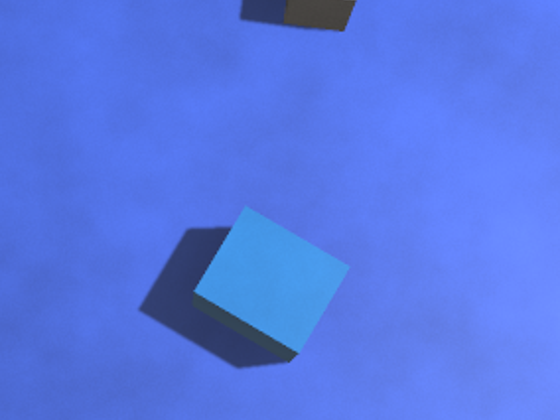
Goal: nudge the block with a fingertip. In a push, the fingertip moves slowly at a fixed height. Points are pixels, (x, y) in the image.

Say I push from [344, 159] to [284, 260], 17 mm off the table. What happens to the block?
It slides along with almost no turn.
